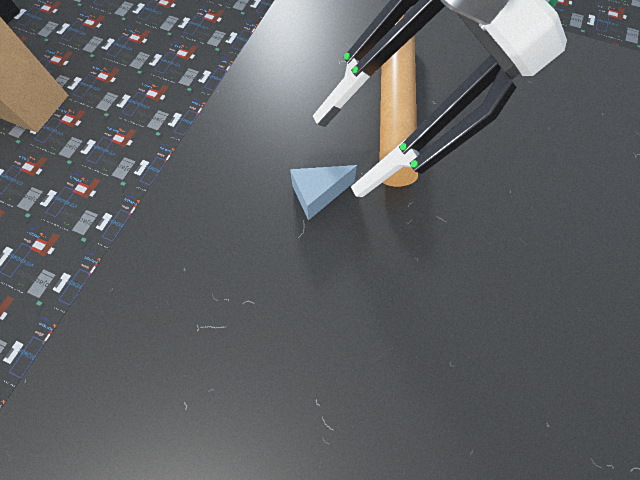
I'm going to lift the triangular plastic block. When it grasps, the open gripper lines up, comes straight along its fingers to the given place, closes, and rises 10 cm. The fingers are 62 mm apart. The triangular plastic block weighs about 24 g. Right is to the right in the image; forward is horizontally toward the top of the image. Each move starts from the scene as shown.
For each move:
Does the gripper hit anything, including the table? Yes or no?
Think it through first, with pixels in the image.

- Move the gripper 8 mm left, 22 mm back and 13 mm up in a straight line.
Path of the gripper's tip: (336, 154) to (327, 169)
Height above the table: 38 mm to 51 mm
Nothing is in the way.
Answer: No

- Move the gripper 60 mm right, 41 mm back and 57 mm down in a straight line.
Path of the gripper's tip: (336, 154) to (400, 228)
Height above the table: 38 mm to -19 mm
After 49 mm, a finger hits the wooden rod at (389, 139).
Answer: Yes

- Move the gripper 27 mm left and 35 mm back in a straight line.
Path of the gripper's tip: (336, 154) to (303, 192)
Height above the table: 38 mm to 38 mm
Nothing is in the way.
Answer: No

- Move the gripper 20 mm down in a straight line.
Path of the gripper's tip: (336, 154) to (335, 168)
Height above the table: 38 mm to 18 mm
Nothing is in the way.
Answer: No
